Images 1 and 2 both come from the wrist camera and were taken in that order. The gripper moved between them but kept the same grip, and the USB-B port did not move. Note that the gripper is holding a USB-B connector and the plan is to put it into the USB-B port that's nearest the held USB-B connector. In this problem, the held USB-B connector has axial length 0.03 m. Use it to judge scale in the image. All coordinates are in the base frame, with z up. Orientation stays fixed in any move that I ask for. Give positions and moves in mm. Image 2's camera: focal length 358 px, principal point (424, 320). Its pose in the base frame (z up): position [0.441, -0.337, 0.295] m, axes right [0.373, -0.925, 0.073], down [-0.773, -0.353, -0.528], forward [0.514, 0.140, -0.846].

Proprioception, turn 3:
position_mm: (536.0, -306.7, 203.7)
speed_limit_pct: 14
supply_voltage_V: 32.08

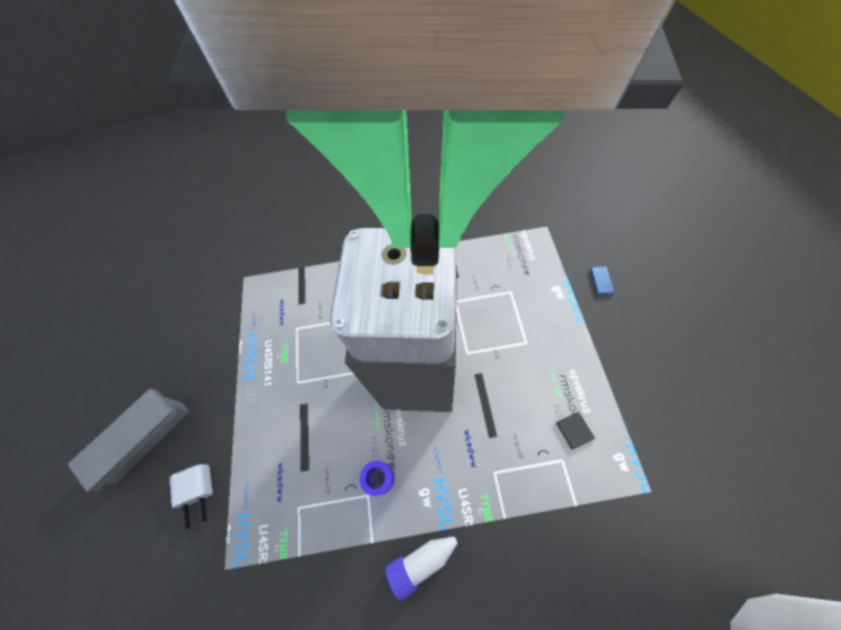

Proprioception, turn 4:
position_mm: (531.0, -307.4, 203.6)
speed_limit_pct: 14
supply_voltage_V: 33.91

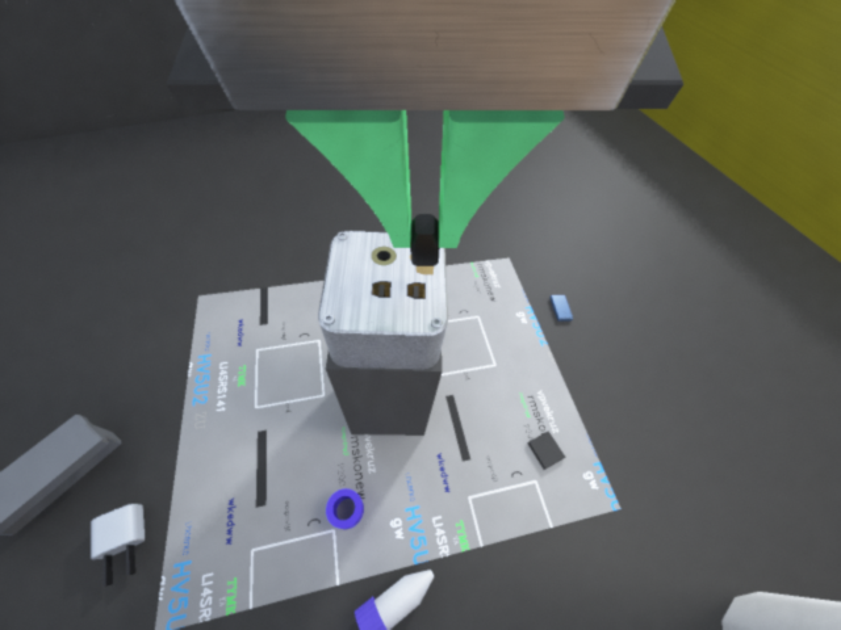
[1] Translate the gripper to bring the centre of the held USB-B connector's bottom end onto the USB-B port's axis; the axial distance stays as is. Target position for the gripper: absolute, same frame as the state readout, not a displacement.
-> (528.6, -305.2, 203.6)
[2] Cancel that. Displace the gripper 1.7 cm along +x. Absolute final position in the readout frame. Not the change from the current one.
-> (548.0, -307.4, 203.6)
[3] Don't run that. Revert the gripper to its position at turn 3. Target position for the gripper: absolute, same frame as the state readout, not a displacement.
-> (536.0, -306.7, 203.7)
